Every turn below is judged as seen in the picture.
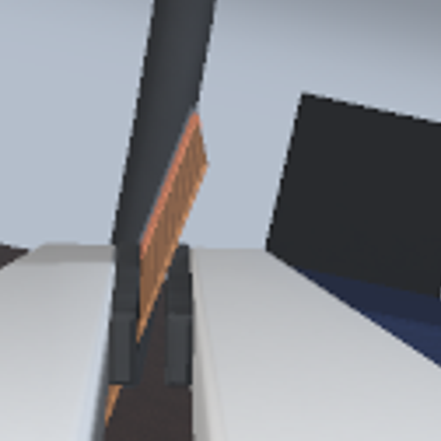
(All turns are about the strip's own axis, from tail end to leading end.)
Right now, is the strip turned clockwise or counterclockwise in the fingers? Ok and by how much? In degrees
19° clockwise
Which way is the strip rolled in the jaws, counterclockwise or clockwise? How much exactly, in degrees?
19° clockwise
